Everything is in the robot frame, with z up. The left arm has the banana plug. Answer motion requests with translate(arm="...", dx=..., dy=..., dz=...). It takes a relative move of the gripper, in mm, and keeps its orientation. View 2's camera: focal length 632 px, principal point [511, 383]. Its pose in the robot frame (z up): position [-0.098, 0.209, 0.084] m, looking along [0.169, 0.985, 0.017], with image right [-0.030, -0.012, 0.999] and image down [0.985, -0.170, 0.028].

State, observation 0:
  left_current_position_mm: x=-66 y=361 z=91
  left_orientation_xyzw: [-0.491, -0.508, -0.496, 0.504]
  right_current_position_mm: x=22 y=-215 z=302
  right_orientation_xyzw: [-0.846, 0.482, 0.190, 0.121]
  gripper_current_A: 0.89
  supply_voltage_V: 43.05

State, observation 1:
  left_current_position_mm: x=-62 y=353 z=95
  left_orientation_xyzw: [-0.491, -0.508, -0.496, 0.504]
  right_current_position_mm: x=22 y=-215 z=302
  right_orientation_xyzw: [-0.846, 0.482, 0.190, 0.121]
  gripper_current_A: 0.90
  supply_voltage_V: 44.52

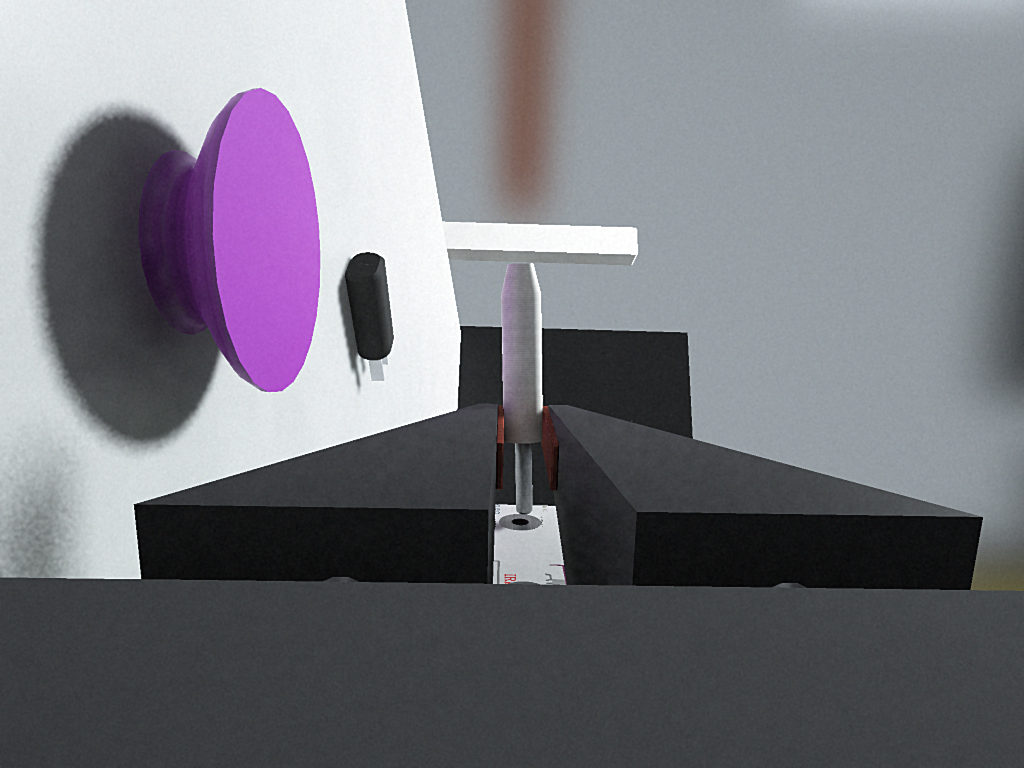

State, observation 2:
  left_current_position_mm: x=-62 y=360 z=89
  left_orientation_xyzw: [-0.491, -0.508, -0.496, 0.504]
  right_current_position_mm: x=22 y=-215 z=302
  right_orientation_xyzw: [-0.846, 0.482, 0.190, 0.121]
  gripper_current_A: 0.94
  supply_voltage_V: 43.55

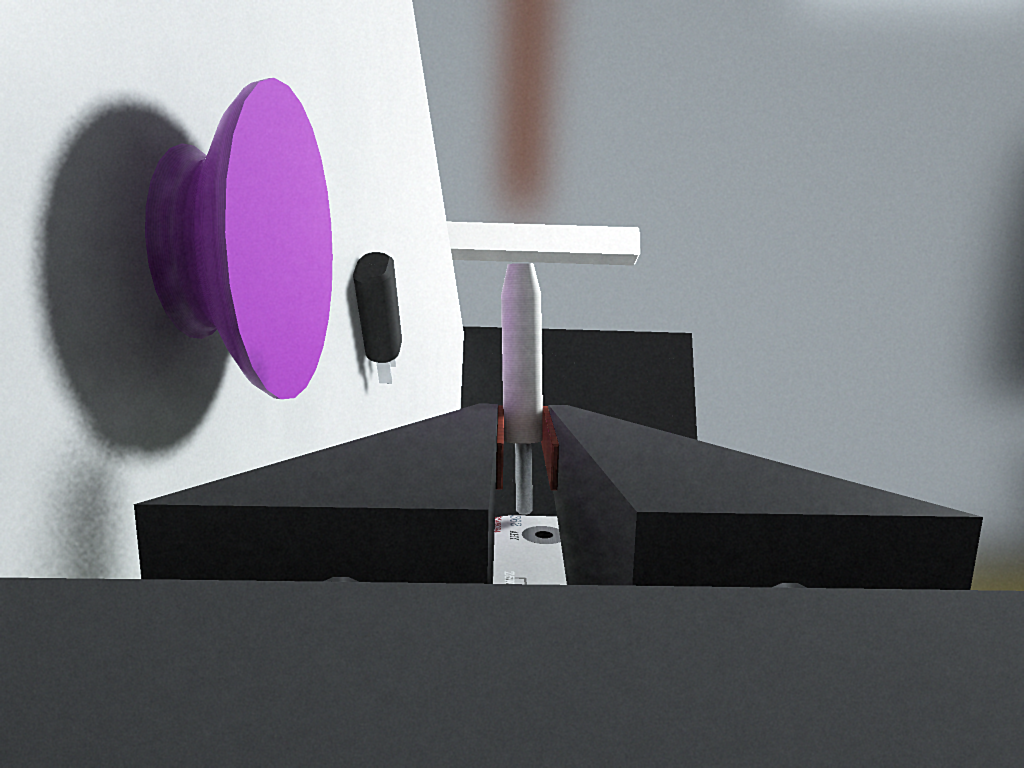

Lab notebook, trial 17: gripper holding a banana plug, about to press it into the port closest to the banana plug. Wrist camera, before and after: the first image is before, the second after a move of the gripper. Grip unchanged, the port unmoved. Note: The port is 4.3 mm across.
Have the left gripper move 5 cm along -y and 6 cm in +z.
translate(arm="left", dx=0, dy=-50, dz=60)
